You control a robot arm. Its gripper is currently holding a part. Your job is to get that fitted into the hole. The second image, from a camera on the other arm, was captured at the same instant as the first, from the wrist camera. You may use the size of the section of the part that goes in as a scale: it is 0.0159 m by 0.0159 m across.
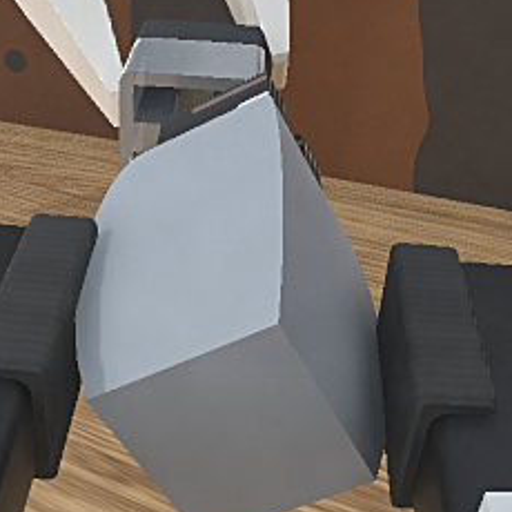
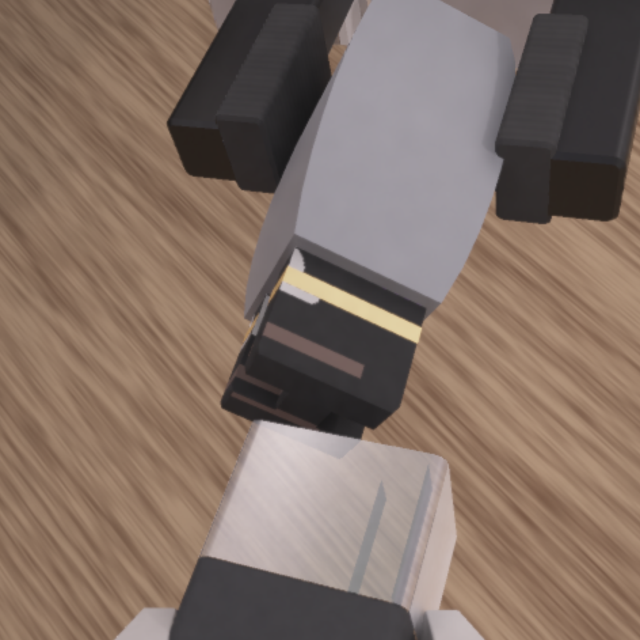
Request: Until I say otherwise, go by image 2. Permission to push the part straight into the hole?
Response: No. Twist the part 31.2° clockwise, as seen from its rear end. Shift the part 8.1 mm right and 0.7 mm farther from the camera. Then slide it straight in.

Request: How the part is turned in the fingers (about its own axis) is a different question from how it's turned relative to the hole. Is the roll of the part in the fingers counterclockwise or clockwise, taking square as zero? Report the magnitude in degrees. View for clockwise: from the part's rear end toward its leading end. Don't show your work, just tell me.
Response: 31.2° counterclockwise

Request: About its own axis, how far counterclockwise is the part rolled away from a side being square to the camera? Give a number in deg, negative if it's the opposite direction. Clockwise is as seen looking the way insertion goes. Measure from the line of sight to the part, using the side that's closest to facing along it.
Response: 11.4
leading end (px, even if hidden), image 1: (240, 141)
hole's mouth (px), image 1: (188, 140)
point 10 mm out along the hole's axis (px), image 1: (182, 173)
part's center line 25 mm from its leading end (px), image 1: (239, 237)
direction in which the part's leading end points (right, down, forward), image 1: [0.00, -0.53, 0.85]
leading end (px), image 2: (302, 410)
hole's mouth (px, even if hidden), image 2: (358, 483)
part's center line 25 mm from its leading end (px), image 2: (360, 236)
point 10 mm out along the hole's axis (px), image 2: (383, 404)
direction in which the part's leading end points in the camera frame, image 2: [-0.28, 0.83, -0.48]
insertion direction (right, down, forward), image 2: [-0.30, 0.83, -0.47]
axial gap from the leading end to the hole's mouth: 5.6 mm
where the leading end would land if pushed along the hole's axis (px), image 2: (286, 455)
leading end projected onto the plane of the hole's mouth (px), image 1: (242, 124)

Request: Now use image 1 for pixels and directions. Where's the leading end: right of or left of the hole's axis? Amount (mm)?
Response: 7.3 mm right

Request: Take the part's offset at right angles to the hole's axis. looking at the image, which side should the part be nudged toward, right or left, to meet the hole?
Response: left
